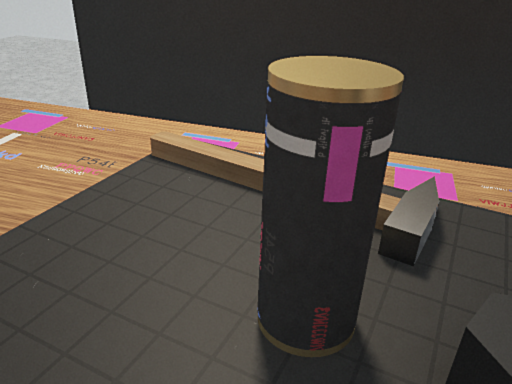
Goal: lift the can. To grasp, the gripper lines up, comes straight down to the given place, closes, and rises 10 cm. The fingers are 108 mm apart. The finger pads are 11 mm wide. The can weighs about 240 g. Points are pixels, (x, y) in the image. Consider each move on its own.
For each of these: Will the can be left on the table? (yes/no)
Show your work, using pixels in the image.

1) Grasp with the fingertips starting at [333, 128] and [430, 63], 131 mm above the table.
Way in: clear.
The fingers overlap it by 3 mm from their tips.
They only catch its edge, so the first finger pushes it aside.
Answer: yes

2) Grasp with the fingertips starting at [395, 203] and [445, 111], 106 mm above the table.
Way in: clear.
Between the pads: nothing. They close 7 mm to the side of it.
Answer: yes

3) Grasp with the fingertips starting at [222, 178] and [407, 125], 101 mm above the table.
Way in: clear.
The fingers overlap it by 33 mm from their tips.
Width at the pads: 52 mm
Once gripped, the pads press on it head-on.
Weight: about 240 g
Center of mass: [317, 213], 2 mm horizontally from the middle of where it's gripped
The pads can hold that.
Answer: no

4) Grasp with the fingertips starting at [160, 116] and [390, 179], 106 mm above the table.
Way in: clear.
The fingers overlap it by 28 mm from their tips.
They only catch its edge, so the first finger pushes it aside.
Answer: yes

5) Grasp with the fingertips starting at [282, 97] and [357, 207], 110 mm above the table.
Way in: clear.
The fingers overlap it by 24 mm from their tips.
Width at the pads: 53 mm
Once gripped, the pads press on it about 10° from head-on.
Weight: about 240 g
Center of mass: [317, 213], 11 mm horizontally from the middle of where it's gripped
The pads can hold that.
Answer: no

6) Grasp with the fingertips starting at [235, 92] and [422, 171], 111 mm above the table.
Way in: clear.
The fingers overlap it by 23 mm from their tips.
Width at the pads: 52 mm
Once gripped, the pads press on it head-on.
Weight: about 240 g
Center of mass: [317, 213], 7 mm horizontally from the middle of where it's gripped
The pads can hold that.
Answer: no
